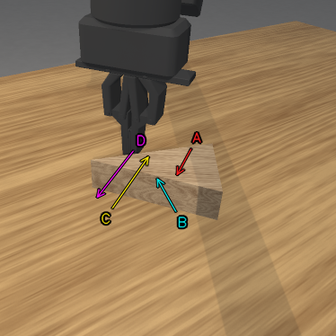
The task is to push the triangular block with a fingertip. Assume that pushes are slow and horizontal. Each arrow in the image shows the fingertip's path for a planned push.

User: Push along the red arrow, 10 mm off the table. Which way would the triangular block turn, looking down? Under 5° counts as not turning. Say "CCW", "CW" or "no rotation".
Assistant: CW
